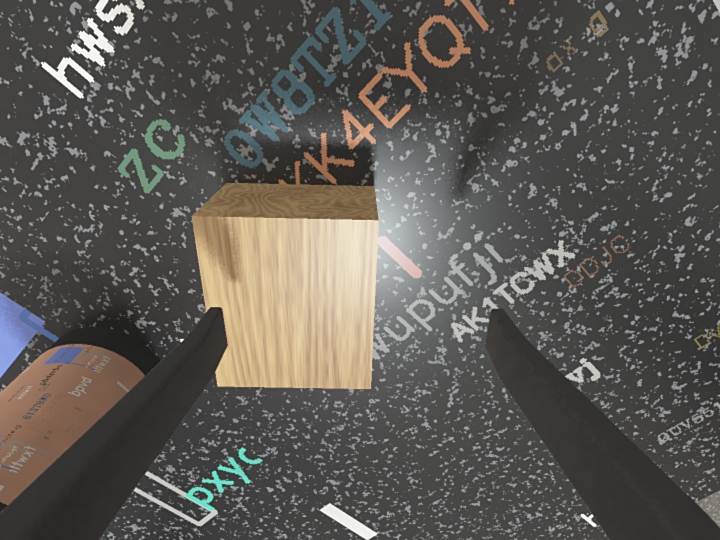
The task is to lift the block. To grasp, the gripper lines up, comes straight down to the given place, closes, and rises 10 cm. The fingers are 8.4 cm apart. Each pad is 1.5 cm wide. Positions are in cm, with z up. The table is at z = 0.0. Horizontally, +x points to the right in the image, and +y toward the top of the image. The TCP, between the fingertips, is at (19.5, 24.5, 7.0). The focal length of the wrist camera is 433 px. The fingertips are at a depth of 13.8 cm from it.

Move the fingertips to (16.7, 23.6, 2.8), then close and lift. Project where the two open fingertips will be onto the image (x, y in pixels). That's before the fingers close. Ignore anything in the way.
(188, 288) and (389, 289)

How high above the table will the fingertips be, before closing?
2.8 cm

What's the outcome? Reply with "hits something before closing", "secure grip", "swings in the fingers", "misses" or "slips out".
secure grip

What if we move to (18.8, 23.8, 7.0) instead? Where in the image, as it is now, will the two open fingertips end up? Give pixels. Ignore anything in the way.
(204, 345) and (461, 346)

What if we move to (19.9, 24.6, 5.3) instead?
(247, 297) and (483, 298)

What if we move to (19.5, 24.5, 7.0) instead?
(225, 326) and (487, 327)

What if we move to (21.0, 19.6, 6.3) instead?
(284, 425) and (503, 425)

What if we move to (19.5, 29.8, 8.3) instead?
(180, 170) and (530, 172)

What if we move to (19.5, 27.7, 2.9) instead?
(244, 193) and (469, 194)

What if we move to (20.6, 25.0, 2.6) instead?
(279, 254) and (486, 255)
